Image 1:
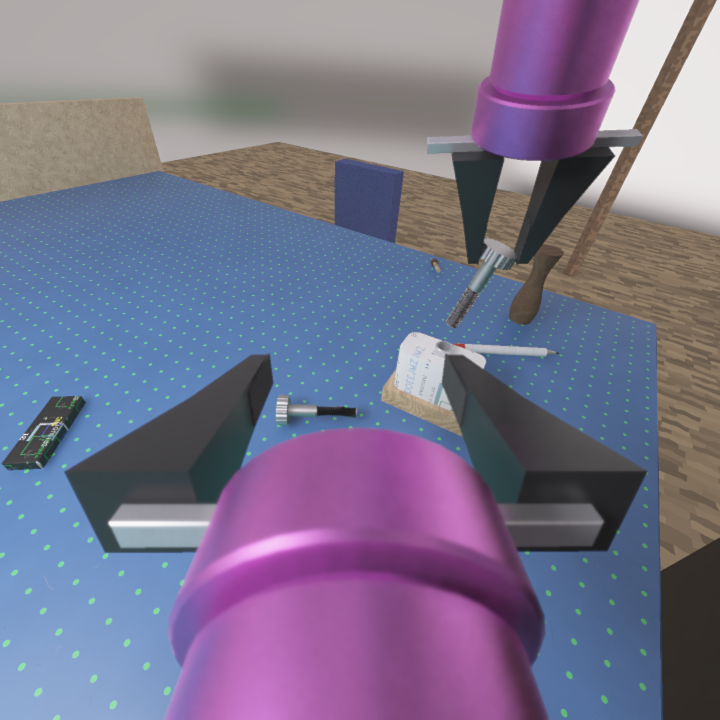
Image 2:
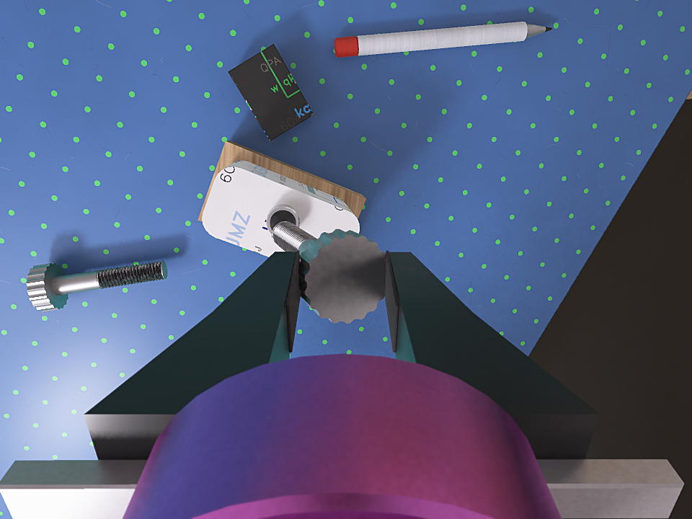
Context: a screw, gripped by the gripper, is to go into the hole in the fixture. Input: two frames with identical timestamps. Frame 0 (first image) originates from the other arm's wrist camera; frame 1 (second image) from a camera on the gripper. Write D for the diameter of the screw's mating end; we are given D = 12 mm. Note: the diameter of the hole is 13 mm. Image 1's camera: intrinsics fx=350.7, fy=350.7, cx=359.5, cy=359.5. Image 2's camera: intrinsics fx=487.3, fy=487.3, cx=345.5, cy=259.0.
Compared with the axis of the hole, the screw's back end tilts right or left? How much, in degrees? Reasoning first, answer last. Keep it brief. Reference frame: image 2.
Tip at (284, 233)
50 mm back along its center line: (321, 260)
If it were straight, that would be at (283, 263)
The difference has a component of 38.4 px right
At about 2.85 px/mm, that's 38.4 / 2.85 = 13.5 mm
Its back end leans asin(13.5 / 50) = 16° that way, so its tip points left
Final answer: Right, 16 degrees
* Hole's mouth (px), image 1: (444, 346)
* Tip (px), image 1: (451, 324)
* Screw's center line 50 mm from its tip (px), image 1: (482, 276)
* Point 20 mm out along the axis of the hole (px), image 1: (449, 328)
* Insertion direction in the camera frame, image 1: [-0.06, 0.75, 0.66]
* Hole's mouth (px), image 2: (283, 223)
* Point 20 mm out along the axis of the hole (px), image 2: (282, 231)
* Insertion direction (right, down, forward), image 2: [-0.12, -0.26, 0.96]
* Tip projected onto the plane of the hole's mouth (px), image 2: (284, 223)
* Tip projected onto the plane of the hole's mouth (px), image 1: (445, 346)
